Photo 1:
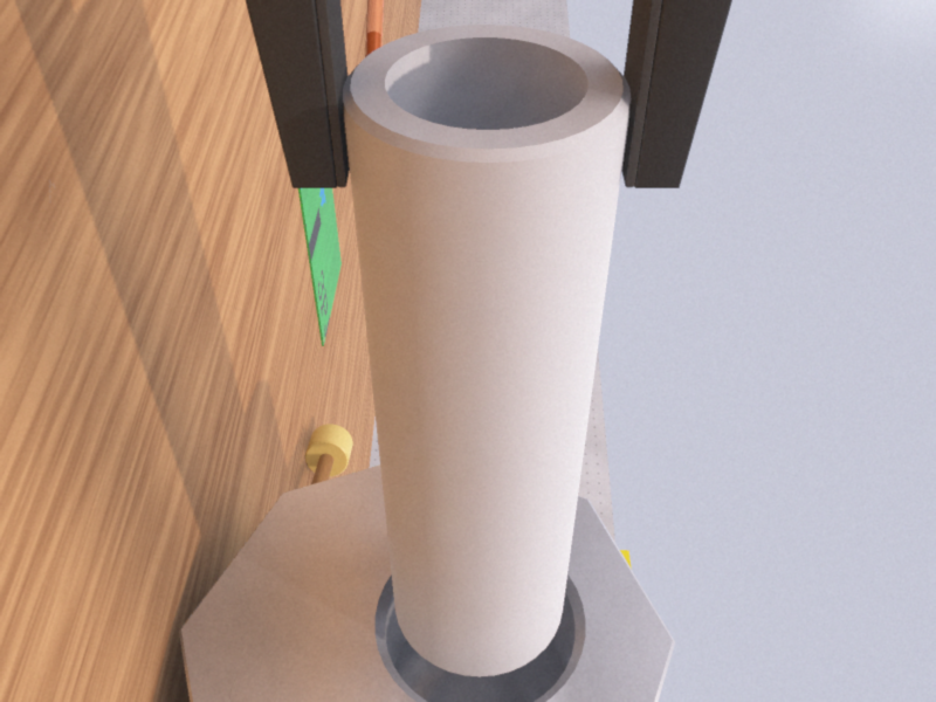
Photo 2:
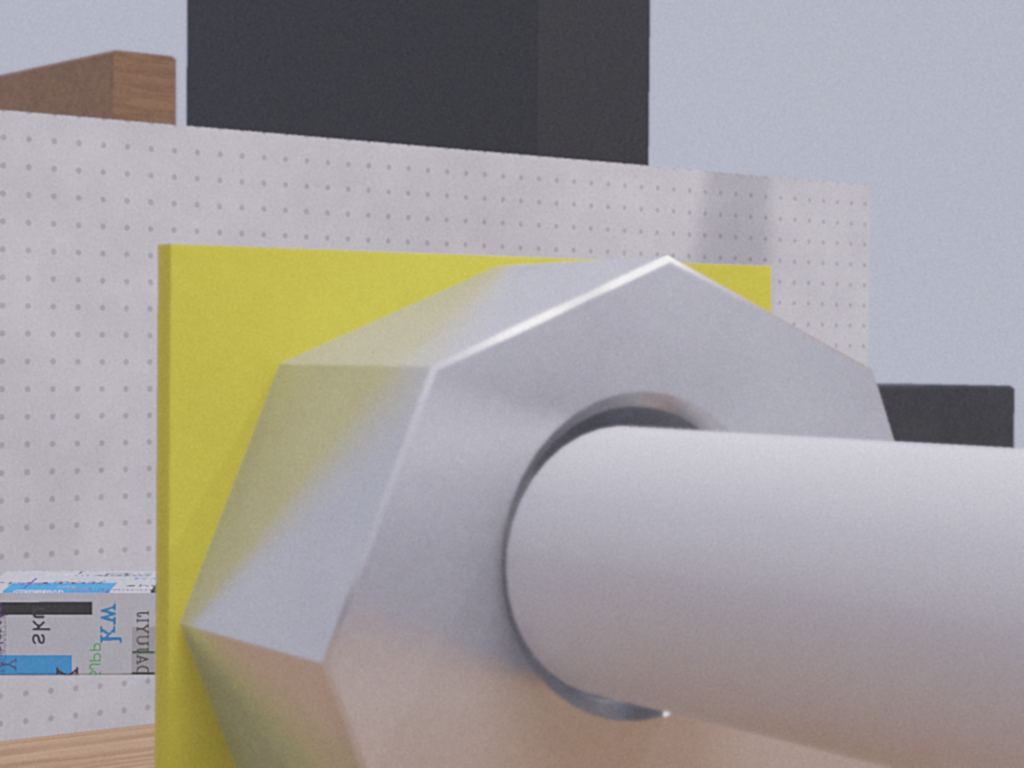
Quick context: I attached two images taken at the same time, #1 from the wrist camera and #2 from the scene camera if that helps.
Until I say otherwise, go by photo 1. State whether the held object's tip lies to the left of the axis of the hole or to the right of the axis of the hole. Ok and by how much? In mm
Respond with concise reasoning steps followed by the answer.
Tip at [478, 597], hole at [480, 618]
Gap along the axis ≈ 1.2 mm
Pushed straight in, it lands at [478, 600]
Its miss has a component of 1.7 px to the left
Scale that way ≈ 4.71 px/mm
Offset = 1.7 / 4.71 = 0.4 mm
Answer: 0.4 mm left

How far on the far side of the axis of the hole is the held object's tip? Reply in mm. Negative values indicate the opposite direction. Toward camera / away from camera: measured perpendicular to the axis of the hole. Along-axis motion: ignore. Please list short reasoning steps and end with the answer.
Photo 1: tip at [478, 597], hole at [480, 618]
Photo 2: tip at [621, 561], hole at [642, 556]
Let g be the gap along the axis, d the offset away from photo 1's camera, and s the offset to the right in photo 1
s ≈ -0.4 mm
In photo 1 it looks 4.3 mm out along the axis: 0.51 g + 0.86 d = 4.3
In photo 2 it looks -2.7 mm out along the axis: 0.58 g - 0.8 d - 0.13 s = -2.7
Solving: g = 1.2 mm, d = 4.3 mm
Answer: 4.3
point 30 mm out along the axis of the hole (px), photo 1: [481, 533]
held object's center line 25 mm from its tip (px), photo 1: [479, 526]
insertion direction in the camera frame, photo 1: [0.00, 0.74, 0.68]
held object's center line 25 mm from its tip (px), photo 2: [736, 578]
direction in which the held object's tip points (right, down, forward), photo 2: [-0.52, -0.01, 0.85]
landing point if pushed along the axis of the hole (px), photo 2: [615, 560]
